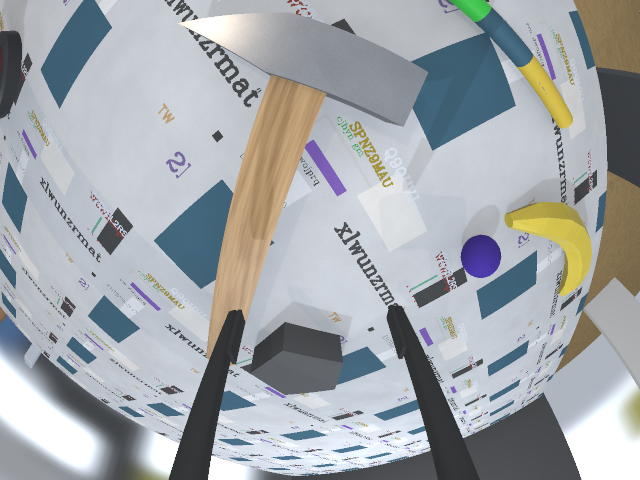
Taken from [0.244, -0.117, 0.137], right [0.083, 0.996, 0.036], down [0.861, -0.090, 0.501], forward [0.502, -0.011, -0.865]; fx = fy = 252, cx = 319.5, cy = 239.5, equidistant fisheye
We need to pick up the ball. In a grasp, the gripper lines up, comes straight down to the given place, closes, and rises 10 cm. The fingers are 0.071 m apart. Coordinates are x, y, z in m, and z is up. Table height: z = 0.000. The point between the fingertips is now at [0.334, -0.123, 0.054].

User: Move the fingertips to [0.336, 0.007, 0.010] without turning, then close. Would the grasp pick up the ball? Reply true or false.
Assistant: true
